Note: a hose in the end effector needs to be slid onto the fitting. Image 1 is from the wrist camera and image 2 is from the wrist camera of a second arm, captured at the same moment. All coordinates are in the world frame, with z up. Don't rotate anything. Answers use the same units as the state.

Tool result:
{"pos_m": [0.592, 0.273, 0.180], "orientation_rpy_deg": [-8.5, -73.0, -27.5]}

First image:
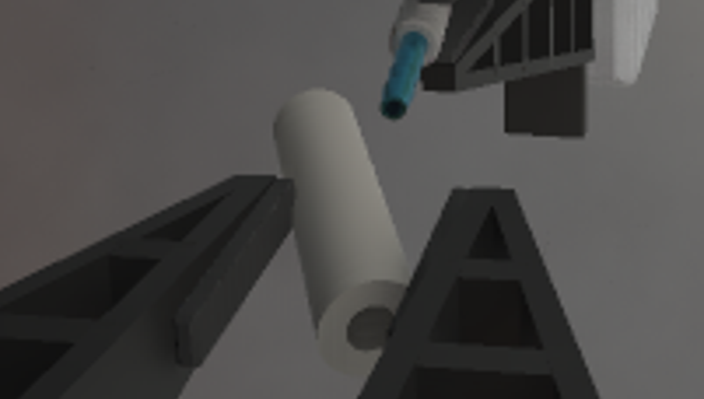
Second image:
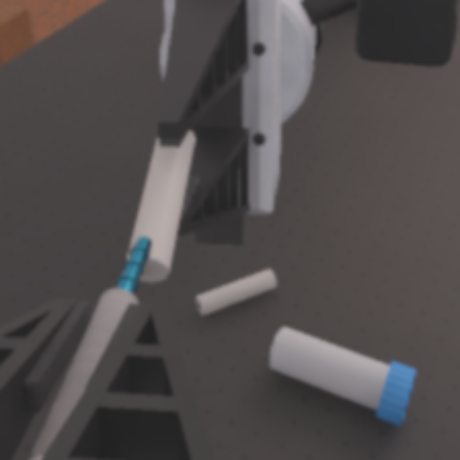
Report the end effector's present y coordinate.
0.273 m
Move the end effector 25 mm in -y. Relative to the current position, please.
[0.000, -0.025, 0.000]
